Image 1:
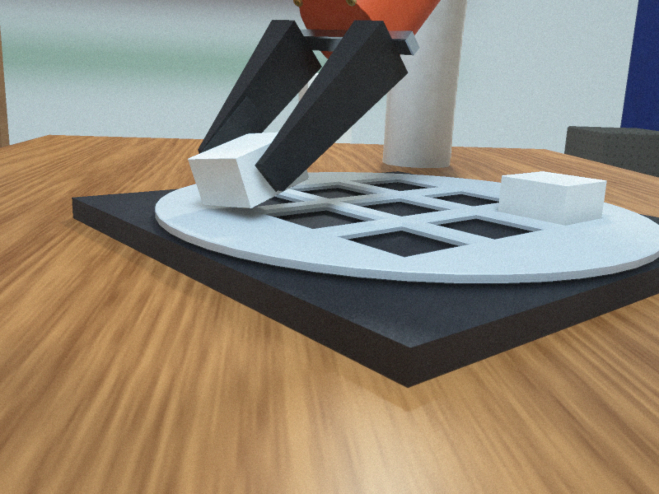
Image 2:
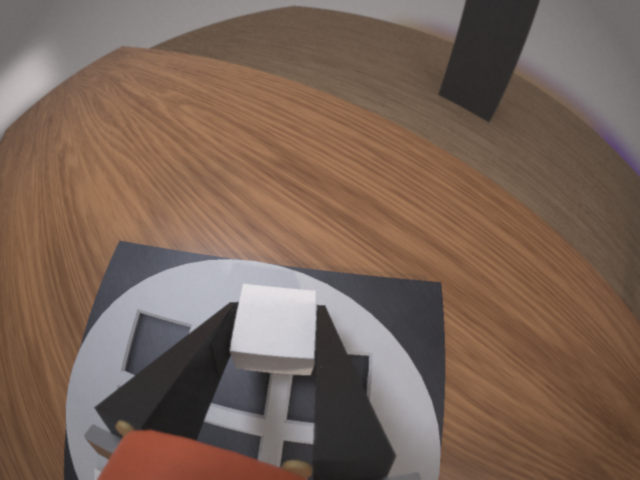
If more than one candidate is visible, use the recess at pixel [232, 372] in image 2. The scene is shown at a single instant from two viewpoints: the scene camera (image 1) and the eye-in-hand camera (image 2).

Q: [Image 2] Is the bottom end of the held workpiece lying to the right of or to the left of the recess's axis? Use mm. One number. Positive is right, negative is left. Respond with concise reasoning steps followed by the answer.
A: Leading end at (275, 340), recess at (232, 372)
Gap along the axis ≈ 8.7 mm
Pushed straight in, it lands at (277, 343)
Its miss has a component of 43.2 px right
Scale that way ≈ 1.85 px/mm
Offset = 43.2 / 1.85 = 23.4 mm
Final answer: 23.4
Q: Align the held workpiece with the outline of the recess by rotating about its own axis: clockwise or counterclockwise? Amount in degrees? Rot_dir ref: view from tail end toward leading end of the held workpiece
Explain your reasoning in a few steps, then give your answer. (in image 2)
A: Across its leading end, its midline runs from (241, 336) to (310, 343)
Matched to the recess, that would run from (241, 333) to (310, 346)
So it's rolled about 6° counterclockwise
Final answer: Clockwise, 6°
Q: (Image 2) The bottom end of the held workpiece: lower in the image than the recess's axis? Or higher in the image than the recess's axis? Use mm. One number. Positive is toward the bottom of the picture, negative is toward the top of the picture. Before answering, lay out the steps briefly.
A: Leading end at (275, 340), recess at (232, 372)
Gap along the axis ≈ 8.7 mm
Pushed straight in, it lands at (277, 343)
Its miss has a component of 32.9 px toward the top of the picture
Scale that way ≈ 1.83 px/mm
Offset = 32.9 / 1.83 = 18.0 mm
Final answer: -18.0
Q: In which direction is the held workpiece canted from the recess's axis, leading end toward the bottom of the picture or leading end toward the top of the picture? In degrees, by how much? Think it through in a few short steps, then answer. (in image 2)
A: Leading end at (275, 340)
20 mm back along its center line: (276, 320)
If it were straight, that would be at (269, 332)
The difference has a component of 12.4 px toward the top of the picture
At about 2.22 px/mm, that's 12.4 / 2.22 = 5.6 mm
Its tail end leans asin(5.6 / 20) = 16° that way, so its leading end points toward the bottom of the picture
Final answer: Down, 16°
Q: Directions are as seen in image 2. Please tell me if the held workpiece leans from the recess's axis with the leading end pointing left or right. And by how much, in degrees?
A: Left, 7°
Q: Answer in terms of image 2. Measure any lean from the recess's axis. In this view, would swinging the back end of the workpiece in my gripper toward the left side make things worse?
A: No
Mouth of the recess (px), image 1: (320, 214)
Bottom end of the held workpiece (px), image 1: (255, 191)
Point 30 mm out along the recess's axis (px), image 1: (323, 146)
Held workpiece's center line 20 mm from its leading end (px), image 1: (243, 149)
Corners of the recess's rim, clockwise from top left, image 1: (258, 211), (326, 203), (383, 218), (313, 227)
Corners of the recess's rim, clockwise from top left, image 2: (207, 330), (274, 344), (263, 416), (192, 398)
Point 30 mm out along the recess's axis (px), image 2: (213, 368)
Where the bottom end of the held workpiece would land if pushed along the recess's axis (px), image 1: (255, 210)
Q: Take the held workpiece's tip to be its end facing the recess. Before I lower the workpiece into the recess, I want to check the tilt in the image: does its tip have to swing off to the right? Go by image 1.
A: No
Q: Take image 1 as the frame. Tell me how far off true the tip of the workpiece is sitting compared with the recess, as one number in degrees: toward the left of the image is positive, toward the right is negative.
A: -17°
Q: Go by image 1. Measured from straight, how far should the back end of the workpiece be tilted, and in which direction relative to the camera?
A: 6°, away from the camera
